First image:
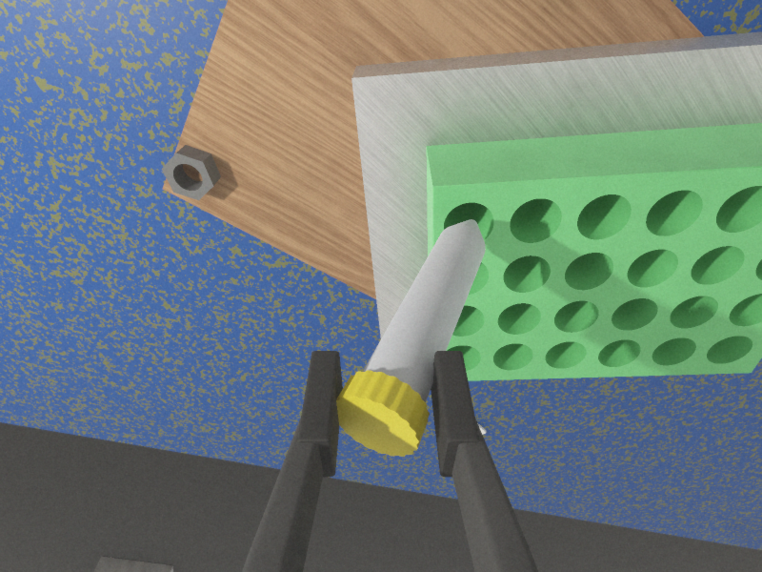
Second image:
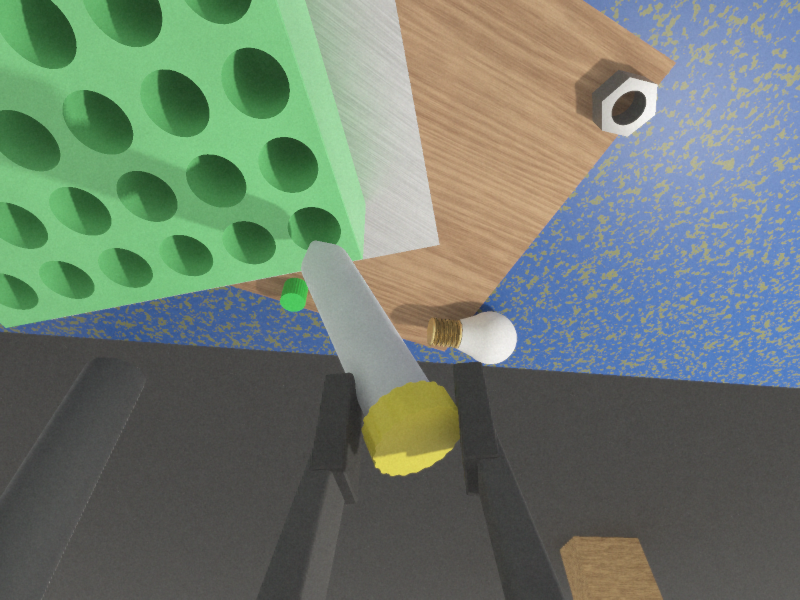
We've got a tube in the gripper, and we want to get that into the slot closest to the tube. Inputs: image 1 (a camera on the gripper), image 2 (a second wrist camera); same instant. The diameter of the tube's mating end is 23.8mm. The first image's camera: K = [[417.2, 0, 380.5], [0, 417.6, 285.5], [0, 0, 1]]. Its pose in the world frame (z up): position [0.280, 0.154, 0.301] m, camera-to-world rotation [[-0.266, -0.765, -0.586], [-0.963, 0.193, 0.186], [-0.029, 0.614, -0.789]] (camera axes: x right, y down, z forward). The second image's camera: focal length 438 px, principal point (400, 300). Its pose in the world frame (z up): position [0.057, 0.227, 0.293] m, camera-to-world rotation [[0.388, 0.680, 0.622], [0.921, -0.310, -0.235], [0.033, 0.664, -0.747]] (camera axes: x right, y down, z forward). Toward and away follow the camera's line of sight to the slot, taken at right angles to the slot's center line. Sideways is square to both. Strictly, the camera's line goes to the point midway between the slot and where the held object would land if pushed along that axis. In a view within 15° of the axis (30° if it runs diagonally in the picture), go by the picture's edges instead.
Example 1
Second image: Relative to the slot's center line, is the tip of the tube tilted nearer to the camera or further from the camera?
further
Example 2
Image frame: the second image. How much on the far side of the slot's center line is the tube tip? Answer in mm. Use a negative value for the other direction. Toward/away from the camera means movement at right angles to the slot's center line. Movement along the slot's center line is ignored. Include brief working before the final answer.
The second image: tip at (315, 245), slot at (314, 230)
The first image: tip at (471, 224), slot at (468, 225)
Let g be the gap along the axis, d the offset away from the second image's camera, and s the offset to the right in the second image
s ≈ 1.9 mm
In the second image it looks 7.7 mm out along the axis: 0.55 g + 0.83 d - 0.01 s = 7.7
In the first image it looks 0.0 mm out along the axis: 0.52 g - 0.61 d - 0.6 s = 0.0
Solving: g = 7.4 mm, d = 4.4 mm
Final answer: 4.4
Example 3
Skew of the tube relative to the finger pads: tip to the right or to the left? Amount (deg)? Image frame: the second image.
23 degrees left
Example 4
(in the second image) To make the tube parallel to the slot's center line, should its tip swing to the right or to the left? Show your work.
Tip at (315, 245)
50 mm back along its center line: (343, 297)
If it were straight, that would be at (302, 312)
The difference has a component of 36.9 px to the right
At about 2.35 px/mm, that's 36.9 / 2.35 = 15.7 mm
Its tail end leans asin(15.7 / 50) = 18° that way, so its tip points to the left
Final answer: right
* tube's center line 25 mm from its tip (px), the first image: (459, 249)
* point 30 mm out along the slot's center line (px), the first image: (476, 255)
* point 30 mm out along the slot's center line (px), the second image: (307, 265)
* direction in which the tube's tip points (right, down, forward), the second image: [-0.39, -0.54, 0.75]
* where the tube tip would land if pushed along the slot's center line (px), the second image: (316, 237)
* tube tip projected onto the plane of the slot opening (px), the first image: (469, 217)
